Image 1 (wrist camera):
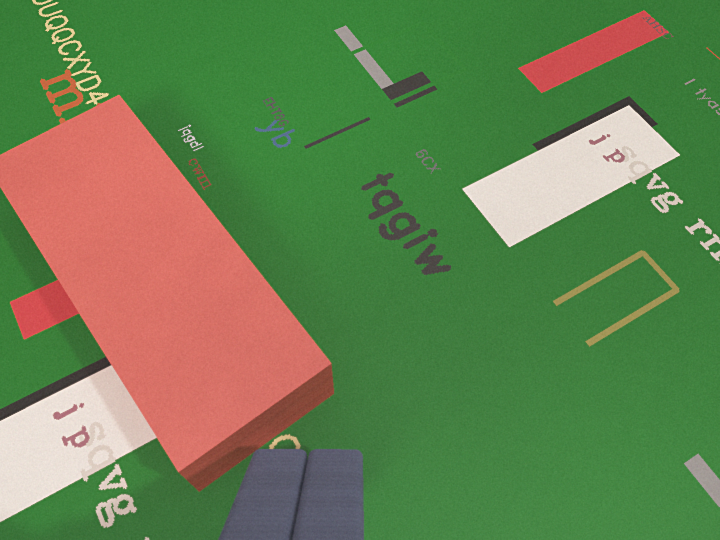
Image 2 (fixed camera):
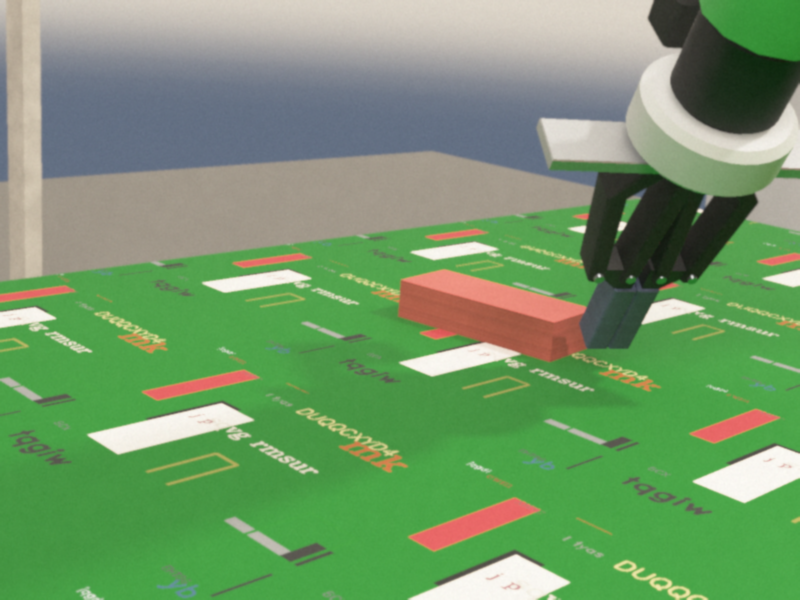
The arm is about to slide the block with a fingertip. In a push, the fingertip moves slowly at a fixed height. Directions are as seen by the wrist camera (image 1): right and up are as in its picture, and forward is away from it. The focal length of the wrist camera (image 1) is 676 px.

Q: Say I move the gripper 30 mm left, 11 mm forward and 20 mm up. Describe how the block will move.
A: It slides, and turns clockwise by about 15° (seen from above).

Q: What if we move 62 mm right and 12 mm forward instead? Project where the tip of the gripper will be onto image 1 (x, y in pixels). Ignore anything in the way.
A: (590, 470)
